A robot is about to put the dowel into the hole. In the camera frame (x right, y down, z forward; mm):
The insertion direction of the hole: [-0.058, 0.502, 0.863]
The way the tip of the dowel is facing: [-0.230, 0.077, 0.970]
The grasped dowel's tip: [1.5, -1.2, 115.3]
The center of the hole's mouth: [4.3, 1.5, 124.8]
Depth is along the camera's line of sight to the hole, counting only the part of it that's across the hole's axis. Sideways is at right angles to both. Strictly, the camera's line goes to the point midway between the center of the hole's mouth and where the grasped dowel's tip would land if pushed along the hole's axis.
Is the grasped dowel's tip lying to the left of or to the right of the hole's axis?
Left
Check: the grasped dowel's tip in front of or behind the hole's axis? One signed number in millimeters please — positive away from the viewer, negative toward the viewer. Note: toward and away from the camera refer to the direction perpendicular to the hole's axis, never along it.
-2.9
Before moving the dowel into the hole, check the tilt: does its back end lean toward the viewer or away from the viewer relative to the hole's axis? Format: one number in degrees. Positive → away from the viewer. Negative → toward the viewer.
-24
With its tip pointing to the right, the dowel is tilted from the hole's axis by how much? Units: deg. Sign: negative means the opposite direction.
-14
